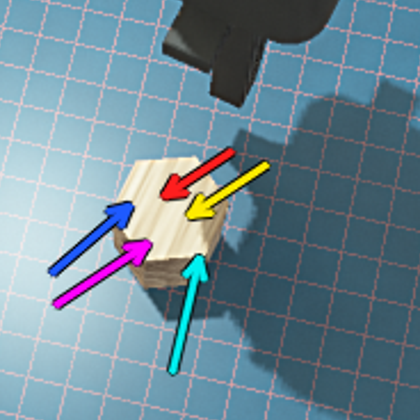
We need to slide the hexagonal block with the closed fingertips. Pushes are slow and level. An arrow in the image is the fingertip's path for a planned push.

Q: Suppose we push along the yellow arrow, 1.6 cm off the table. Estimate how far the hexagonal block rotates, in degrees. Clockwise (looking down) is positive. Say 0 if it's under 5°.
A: 0
